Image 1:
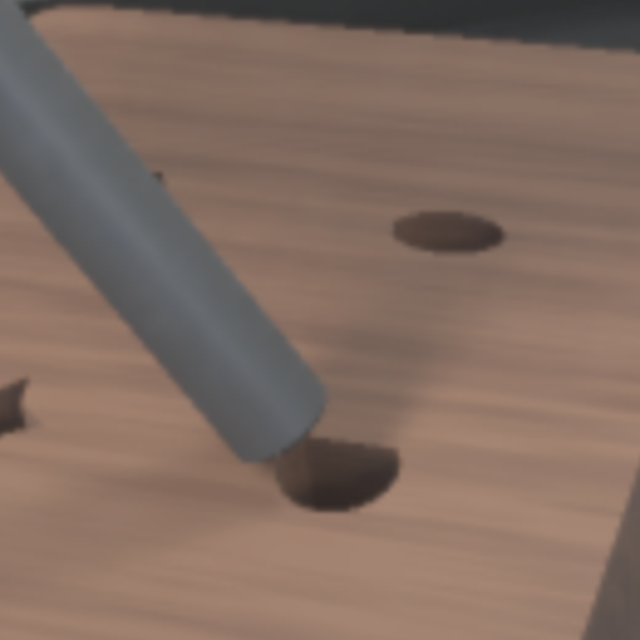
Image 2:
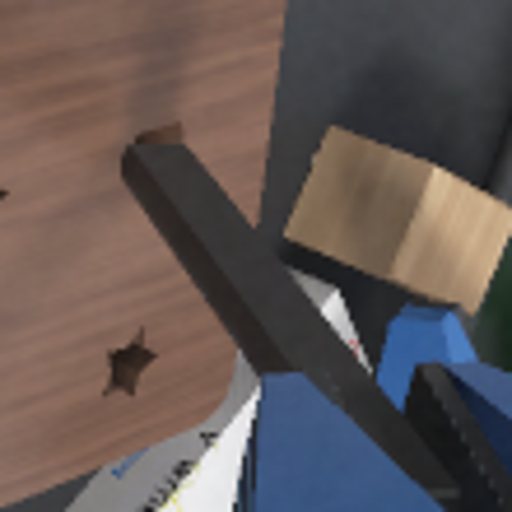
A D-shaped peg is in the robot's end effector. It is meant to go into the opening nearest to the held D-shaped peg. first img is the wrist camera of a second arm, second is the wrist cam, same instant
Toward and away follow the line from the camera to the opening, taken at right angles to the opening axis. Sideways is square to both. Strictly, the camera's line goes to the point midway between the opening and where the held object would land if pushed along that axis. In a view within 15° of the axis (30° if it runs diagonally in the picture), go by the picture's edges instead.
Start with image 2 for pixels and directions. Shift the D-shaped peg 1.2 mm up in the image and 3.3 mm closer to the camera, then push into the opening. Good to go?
Not yet. That move goes the wrong way. Tilt the D-shaped peg's back end 13° up in the image and 27° farther from the camera, pivoting on its tip. Shift the D-shaped peg 1.2 mm up in the image and 3.3 mm farther from the camera. Then push it straight in.
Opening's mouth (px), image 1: (337, 468)
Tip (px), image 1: (285, 426)
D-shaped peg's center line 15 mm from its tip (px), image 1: (151, 262)
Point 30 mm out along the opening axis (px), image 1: (278, 101)
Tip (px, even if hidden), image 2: (153, 161)
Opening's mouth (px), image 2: (157, 150)
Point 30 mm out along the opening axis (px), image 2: (378, 244)
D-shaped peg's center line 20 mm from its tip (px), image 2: (212, 240)
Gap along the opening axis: 2.7 mm
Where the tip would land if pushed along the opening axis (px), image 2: (135, 153)
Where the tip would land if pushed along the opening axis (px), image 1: (290, 456)
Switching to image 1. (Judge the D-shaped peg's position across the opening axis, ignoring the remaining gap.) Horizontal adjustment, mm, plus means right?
3.0 mm
